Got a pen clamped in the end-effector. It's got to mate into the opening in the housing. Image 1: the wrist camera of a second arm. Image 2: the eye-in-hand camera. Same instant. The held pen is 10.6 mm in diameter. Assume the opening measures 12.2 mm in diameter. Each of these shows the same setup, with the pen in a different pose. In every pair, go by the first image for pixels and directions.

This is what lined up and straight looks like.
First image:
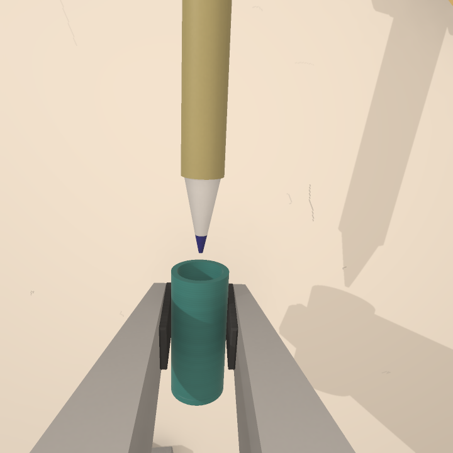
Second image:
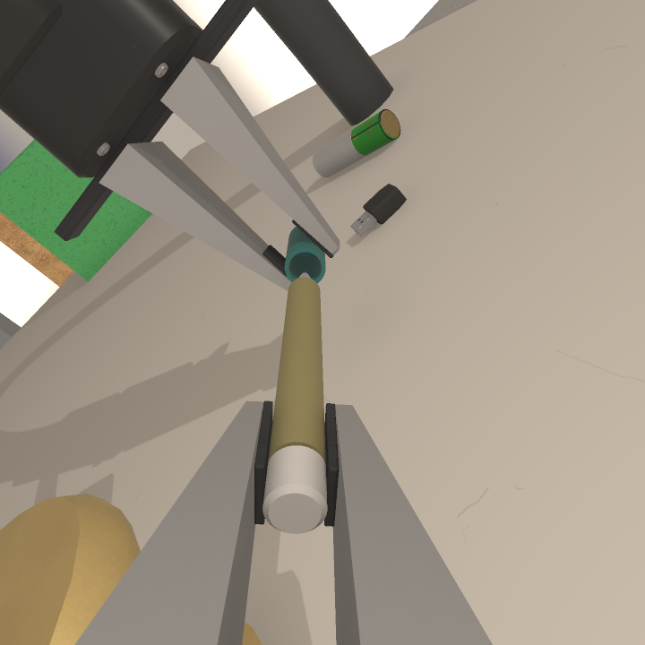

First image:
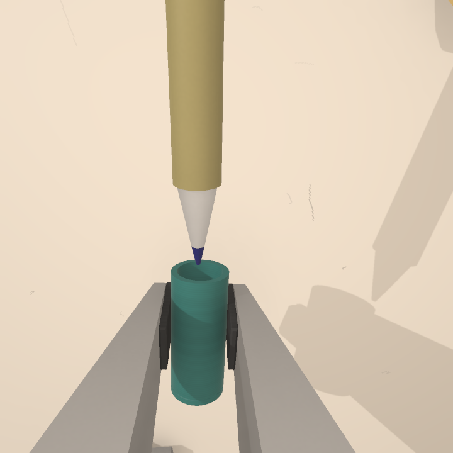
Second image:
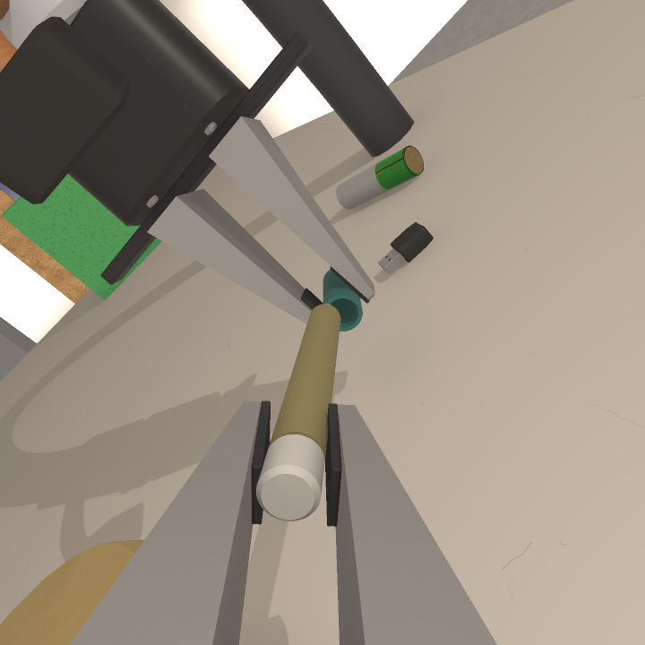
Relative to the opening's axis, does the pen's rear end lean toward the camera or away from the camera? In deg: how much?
toward, 7°
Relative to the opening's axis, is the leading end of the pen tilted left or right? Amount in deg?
right, 2°
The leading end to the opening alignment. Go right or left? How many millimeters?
right, 1 mm
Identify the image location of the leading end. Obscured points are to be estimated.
(198, 263)
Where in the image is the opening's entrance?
(200, 270)
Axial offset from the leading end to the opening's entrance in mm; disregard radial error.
5 mm

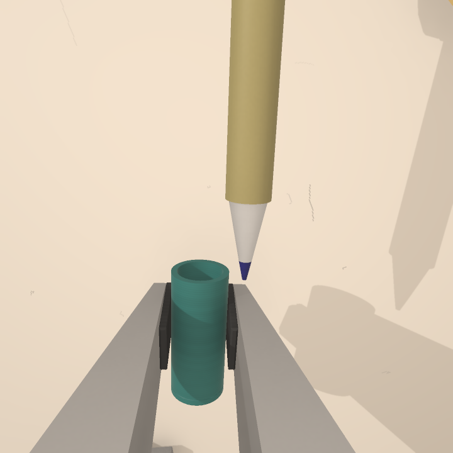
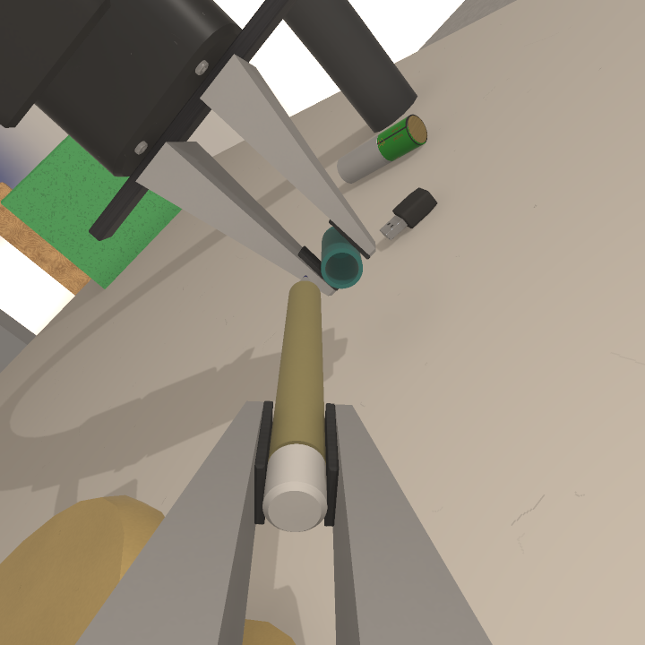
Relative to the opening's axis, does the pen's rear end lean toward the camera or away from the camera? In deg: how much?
away, 1°
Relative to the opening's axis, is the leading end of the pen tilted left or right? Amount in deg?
right, 1°
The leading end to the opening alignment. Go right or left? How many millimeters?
left, 11 mm
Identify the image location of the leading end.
(244, 279)
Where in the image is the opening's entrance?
(200, 270)
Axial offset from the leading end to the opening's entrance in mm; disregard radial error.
1 mm

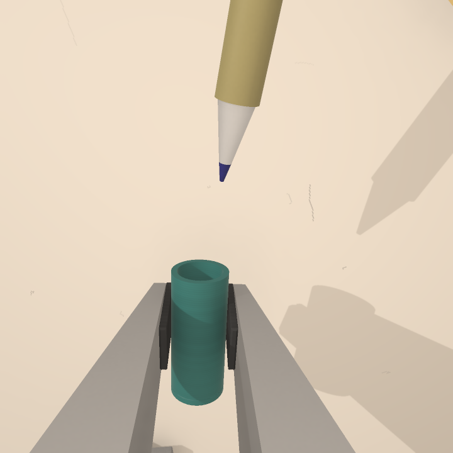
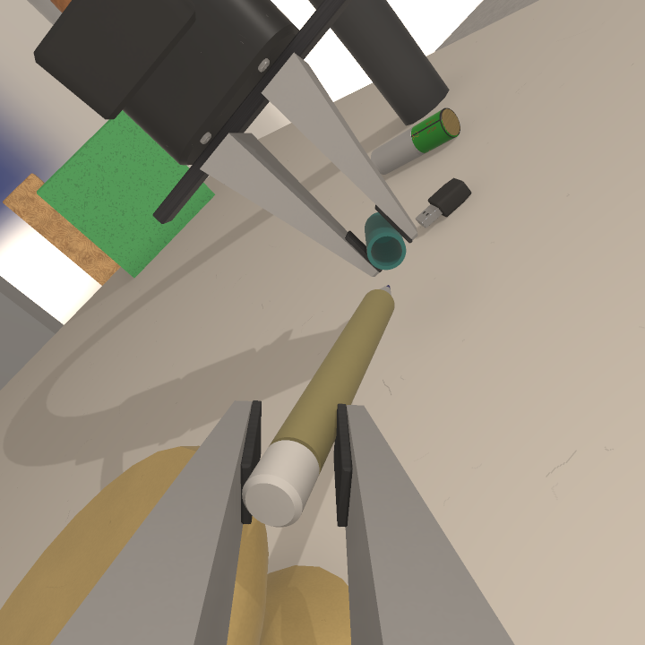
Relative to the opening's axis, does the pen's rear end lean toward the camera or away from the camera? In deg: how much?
toward, 11°
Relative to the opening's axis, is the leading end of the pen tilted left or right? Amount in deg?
left, 8°
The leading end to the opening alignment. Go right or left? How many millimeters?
left, 5 mm
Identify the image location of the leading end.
(221, 181)
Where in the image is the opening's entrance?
(200, 270)
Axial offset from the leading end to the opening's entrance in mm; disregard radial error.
23 mm
